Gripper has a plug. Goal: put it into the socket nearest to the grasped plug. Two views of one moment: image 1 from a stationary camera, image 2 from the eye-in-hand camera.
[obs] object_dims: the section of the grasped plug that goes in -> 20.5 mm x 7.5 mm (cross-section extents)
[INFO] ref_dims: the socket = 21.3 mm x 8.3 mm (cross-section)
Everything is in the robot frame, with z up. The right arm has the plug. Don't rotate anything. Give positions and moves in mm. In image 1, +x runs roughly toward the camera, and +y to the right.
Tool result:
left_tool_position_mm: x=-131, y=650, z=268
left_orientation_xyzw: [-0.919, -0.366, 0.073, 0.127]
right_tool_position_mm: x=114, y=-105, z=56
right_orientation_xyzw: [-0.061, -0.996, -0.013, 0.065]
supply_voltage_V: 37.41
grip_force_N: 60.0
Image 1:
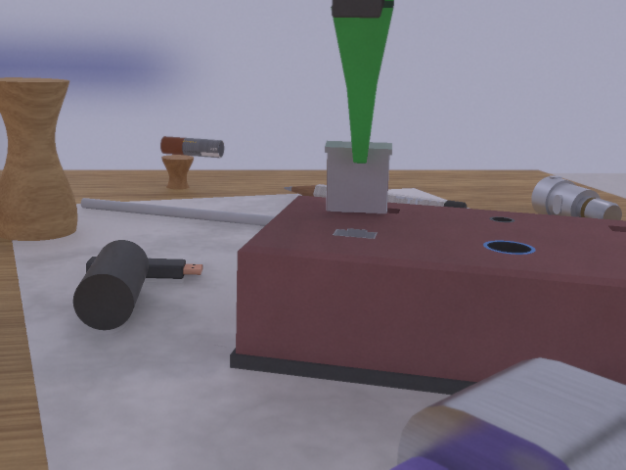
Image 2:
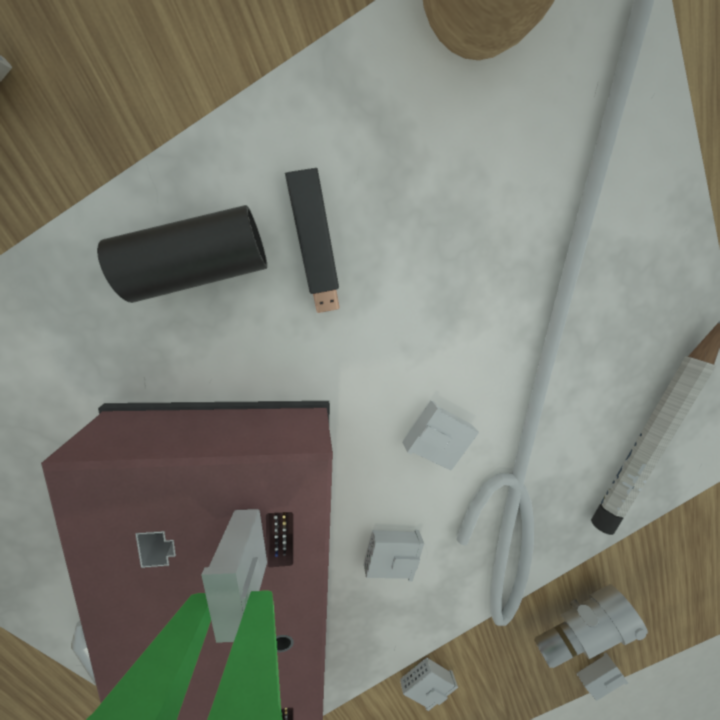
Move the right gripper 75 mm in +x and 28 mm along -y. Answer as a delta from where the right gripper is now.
x=75, y=-28, z=0
